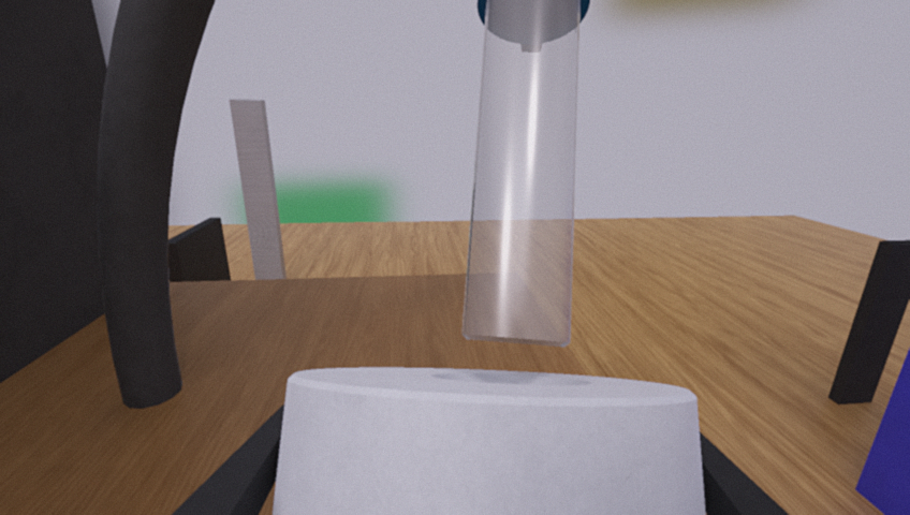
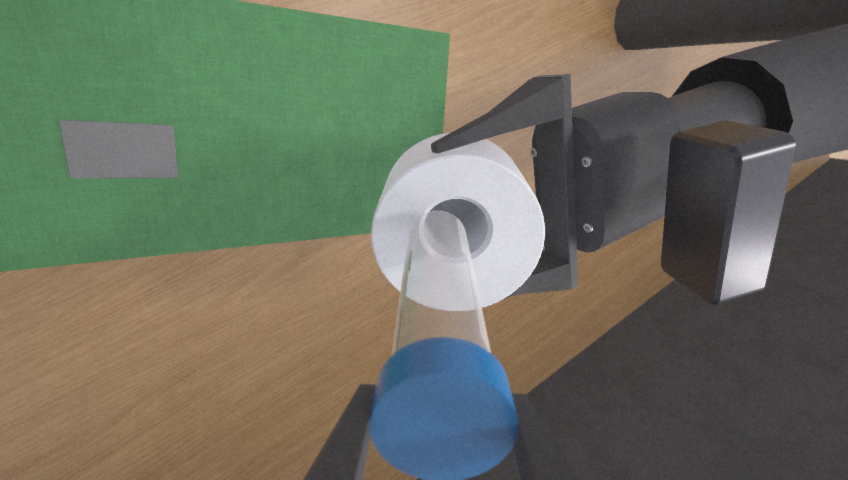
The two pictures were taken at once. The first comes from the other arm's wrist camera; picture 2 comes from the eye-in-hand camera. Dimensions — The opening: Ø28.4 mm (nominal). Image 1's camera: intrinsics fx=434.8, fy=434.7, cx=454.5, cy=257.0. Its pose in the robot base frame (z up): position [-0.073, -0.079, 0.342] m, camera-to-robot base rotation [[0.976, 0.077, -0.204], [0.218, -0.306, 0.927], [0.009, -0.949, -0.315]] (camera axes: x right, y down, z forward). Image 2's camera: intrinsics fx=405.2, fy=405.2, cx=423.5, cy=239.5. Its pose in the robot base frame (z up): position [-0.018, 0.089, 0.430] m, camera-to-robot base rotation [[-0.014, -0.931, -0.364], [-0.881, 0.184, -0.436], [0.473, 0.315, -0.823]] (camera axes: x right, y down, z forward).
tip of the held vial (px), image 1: (514, 343)
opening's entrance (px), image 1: (509, 378)
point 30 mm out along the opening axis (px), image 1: (511, 237)
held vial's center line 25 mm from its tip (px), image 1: (520, 236)
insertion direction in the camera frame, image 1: [-0.04, 0.98, -0.21]
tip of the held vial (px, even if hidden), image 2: (436, 237)
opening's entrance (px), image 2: (455, 231)
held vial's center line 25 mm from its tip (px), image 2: (437, 264)
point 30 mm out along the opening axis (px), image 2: (458, 265)
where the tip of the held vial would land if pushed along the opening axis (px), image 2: (437, 229)
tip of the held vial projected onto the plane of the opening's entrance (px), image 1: (514, 376)

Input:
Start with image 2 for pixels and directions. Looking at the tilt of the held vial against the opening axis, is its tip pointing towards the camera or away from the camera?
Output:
away

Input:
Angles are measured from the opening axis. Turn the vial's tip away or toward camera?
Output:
toward

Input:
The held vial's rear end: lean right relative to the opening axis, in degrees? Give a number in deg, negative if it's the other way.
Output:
1

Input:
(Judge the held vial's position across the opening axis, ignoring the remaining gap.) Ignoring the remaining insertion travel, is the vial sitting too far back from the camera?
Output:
No.

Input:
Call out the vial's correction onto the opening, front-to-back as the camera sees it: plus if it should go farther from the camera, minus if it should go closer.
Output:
+1 mm

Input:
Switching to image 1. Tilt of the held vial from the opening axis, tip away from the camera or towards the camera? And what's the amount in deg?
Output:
1 deg away
